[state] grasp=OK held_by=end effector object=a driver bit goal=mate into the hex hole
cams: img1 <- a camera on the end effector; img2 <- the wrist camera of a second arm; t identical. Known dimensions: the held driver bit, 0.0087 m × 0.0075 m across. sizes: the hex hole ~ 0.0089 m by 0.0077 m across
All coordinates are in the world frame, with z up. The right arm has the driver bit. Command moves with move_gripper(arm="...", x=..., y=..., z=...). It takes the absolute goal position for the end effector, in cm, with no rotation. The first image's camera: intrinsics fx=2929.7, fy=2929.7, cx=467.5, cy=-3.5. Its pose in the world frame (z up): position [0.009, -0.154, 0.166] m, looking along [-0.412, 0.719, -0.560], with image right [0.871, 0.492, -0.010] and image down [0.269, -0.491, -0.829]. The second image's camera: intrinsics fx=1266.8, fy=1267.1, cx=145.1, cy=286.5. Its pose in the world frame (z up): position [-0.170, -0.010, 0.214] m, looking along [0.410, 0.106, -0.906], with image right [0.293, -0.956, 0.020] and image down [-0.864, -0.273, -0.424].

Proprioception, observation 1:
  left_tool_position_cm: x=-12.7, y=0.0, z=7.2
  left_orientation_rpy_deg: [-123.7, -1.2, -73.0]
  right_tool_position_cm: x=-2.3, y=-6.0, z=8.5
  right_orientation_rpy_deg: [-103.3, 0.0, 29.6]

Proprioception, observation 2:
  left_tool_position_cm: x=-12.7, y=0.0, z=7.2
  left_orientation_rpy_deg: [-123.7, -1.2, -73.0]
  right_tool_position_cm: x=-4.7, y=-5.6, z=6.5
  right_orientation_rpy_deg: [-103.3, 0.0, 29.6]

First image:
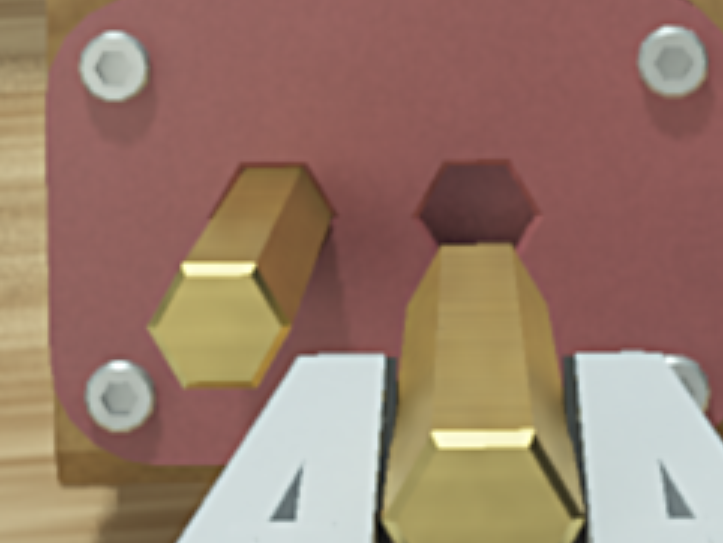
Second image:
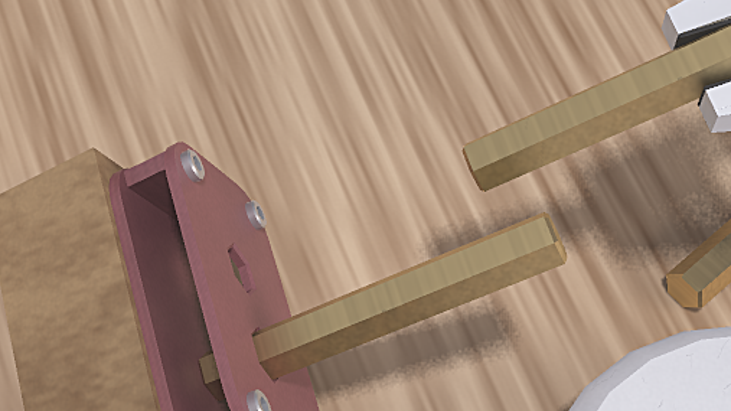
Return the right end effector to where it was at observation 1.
move_gripper(arm="right", x=-2.3, y=-6.0, z=8.5)

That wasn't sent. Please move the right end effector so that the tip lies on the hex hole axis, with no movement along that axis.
move_gripper(arm="right", x=-4.7, y=-5.6, z=6.5)
